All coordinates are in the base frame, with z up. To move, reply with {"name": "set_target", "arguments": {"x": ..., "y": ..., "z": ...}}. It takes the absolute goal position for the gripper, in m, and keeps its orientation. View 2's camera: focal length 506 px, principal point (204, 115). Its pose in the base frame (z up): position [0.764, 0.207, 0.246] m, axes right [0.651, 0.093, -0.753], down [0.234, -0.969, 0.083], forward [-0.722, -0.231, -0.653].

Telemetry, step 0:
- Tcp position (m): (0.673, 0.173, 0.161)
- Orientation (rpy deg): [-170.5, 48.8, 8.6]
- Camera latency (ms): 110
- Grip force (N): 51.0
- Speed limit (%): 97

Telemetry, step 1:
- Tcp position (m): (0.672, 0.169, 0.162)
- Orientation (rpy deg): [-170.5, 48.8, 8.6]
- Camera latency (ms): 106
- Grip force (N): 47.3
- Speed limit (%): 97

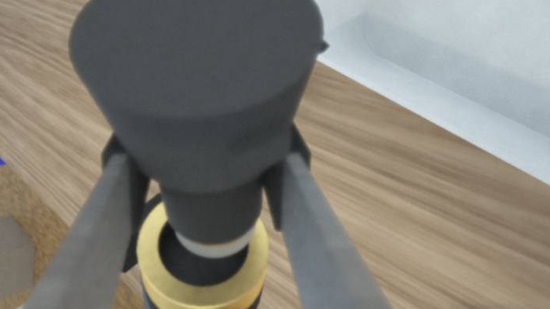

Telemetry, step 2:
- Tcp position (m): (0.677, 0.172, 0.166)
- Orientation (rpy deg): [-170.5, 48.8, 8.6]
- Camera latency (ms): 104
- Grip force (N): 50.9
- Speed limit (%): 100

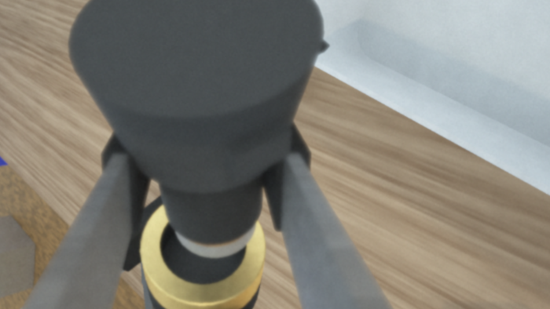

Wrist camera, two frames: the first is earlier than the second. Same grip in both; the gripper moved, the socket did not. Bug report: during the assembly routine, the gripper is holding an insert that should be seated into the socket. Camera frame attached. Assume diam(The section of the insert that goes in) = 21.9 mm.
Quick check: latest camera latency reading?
104 ms
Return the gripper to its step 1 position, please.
{"name": "set_target", "arguments": {"x": 0.672, "y": 0.169, "z": 0.162}}
